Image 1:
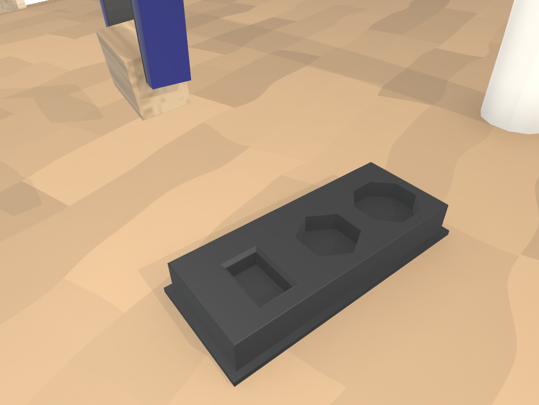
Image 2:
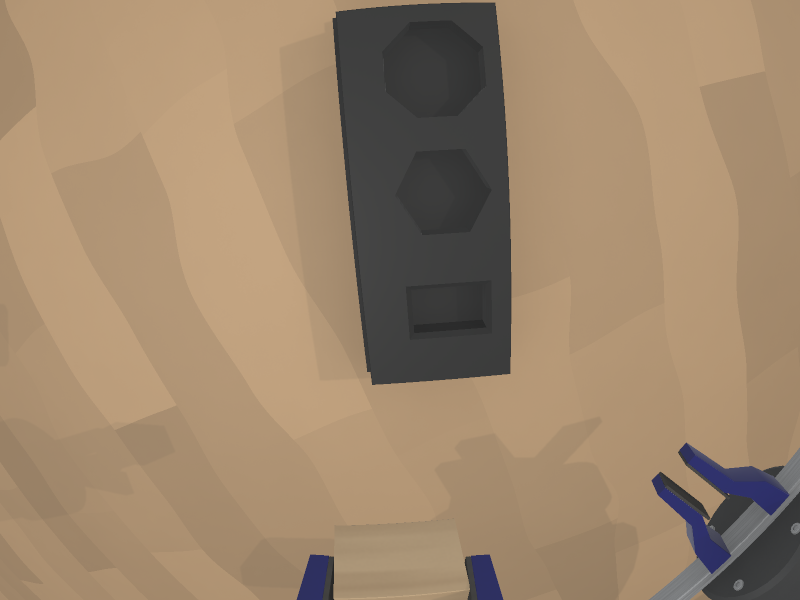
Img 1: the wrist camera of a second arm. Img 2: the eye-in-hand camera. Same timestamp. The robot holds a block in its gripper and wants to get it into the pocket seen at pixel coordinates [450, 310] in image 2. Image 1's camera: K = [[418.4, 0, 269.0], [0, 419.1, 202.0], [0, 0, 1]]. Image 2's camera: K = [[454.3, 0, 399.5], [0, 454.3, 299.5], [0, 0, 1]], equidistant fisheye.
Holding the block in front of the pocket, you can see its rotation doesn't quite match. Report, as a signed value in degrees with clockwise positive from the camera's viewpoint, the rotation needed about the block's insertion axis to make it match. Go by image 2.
-5 degrees
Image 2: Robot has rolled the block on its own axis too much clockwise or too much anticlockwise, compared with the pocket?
clockwise
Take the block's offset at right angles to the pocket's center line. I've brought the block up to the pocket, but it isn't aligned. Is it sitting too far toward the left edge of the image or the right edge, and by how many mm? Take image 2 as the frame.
The left edge, 24.5 mm
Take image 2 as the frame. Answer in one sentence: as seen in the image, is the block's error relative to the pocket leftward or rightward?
Its error is leftward.
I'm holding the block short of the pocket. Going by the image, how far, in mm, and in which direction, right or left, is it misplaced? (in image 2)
24.5 mm, left
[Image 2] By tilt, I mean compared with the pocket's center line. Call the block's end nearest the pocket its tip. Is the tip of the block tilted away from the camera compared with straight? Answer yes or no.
no
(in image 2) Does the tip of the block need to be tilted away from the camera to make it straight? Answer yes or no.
yes
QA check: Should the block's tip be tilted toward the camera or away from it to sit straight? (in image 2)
The tip should be tilted 7° away from the camera.
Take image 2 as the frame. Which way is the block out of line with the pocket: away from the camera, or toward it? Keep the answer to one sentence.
It is out of line away from the camera.
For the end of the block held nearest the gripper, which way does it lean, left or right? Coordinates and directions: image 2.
right
